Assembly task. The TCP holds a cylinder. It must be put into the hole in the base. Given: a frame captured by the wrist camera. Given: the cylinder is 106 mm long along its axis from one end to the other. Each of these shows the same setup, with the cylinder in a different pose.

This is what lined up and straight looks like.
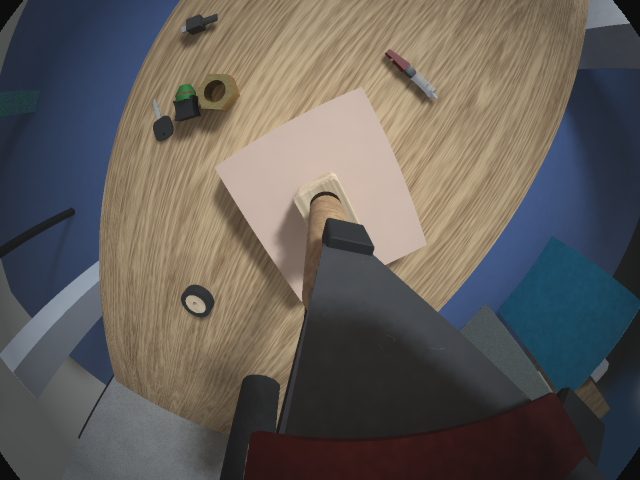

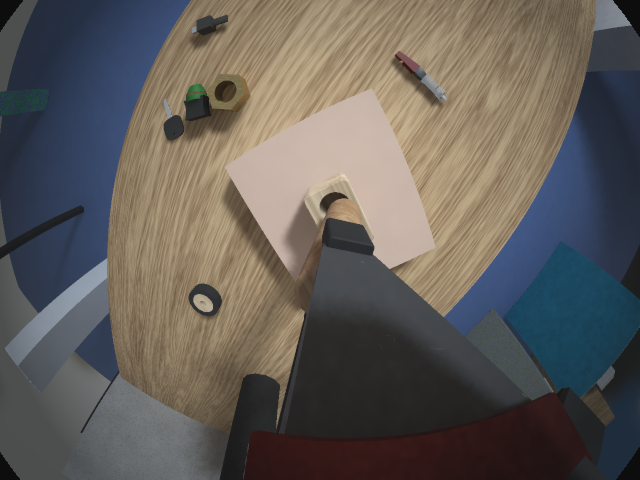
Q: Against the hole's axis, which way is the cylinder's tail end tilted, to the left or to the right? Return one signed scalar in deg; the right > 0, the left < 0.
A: -7
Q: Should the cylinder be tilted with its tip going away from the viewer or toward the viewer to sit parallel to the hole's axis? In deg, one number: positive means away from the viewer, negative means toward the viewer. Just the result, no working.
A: -2
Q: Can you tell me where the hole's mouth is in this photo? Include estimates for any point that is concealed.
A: [335, 207]

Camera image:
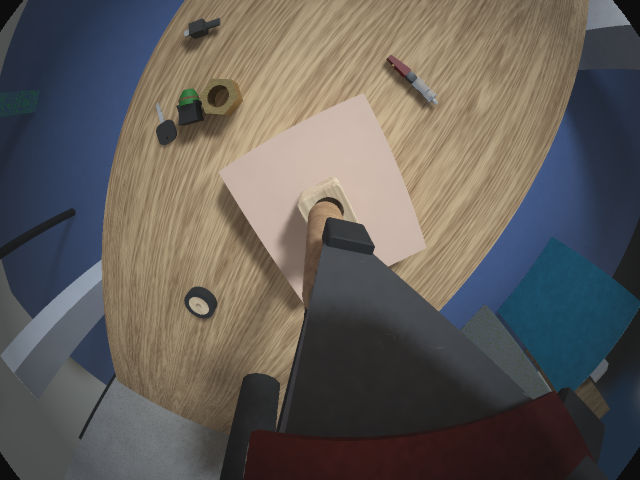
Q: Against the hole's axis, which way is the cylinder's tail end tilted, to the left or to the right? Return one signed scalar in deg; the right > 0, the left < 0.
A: 1
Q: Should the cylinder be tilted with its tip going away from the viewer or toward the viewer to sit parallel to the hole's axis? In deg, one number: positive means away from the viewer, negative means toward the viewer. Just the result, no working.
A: -3
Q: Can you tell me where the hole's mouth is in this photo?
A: [328, 212]

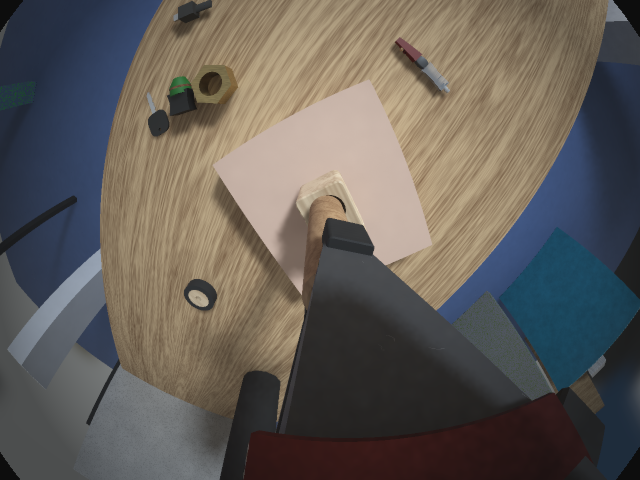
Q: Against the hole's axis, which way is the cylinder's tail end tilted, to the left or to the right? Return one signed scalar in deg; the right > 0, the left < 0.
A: 1
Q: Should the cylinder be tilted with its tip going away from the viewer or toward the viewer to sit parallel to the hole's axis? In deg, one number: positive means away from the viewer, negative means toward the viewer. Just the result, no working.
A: -5
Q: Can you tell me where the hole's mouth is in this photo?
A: [329, 210]

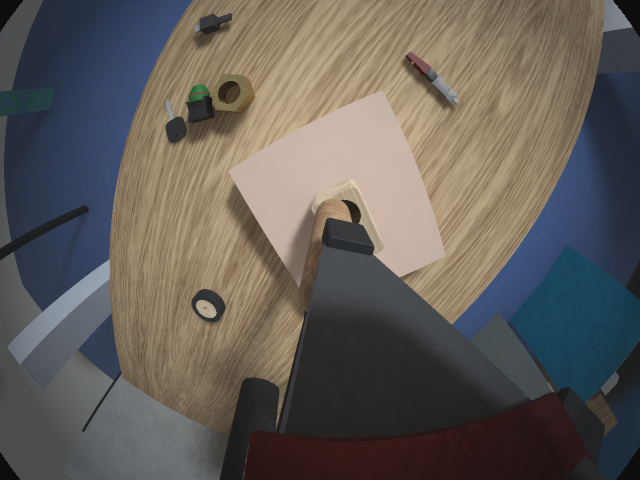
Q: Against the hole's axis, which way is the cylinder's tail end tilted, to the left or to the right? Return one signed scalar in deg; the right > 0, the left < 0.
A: 0
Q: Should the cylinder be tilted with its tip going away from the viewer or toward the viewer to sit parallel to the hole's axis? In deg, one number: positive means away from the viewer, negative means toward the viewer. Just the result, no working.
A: -1
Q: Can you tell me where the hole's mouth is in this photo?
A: [344, 216]

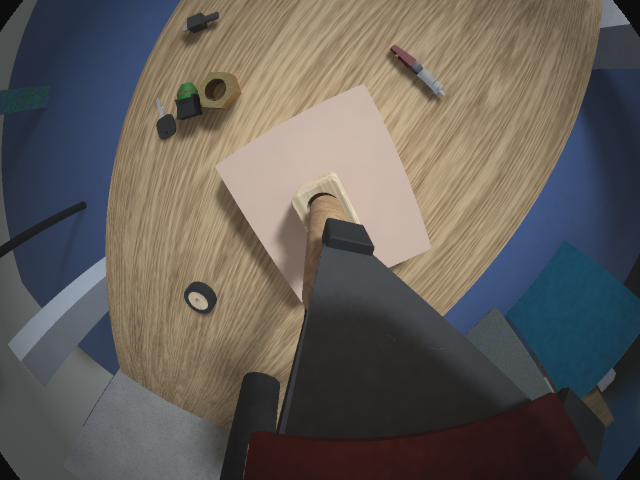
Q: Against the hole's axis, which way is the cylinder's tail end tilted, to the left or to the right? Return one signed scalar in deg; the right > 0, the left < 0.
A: 3
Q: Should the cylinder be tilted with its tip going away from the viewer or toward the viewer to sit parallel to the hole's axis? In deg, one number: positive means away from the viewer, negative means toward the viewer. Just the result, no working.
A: -1
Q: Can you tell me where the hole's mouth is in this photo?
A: [323, 208]

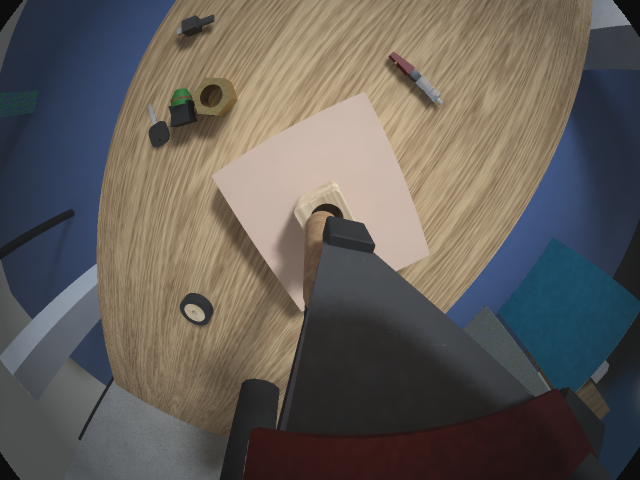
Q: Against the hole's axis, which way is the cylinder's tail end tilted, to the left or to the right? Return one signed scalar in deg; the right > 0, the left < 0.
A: 3
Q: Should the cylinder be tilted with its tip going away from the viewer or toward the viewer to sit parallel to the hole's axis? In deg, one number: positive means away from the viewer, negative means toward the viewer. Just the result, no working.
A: -7
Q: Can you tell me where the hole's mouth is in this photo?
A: [327, 219]

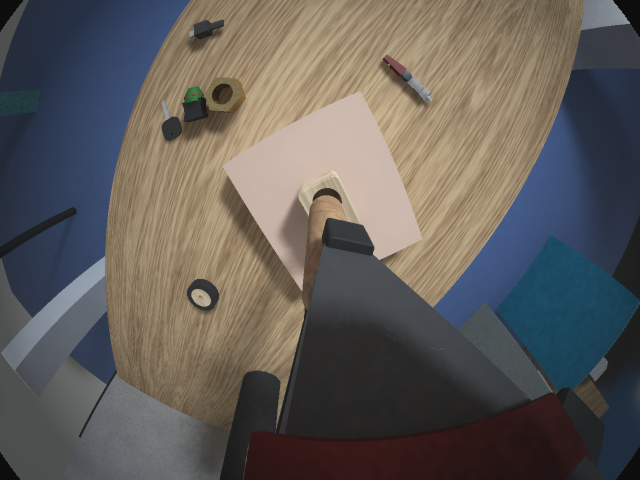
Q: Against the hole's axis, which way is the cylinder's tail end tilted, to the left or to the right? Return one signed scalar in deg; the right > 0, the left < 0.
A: 0
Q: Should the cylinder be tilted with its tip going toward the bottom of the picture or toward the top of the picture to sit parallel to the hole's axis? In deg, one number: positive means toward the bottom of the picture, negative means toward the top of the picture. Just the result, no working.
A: 0
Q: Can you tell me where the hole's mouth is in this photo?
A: [327, 202]
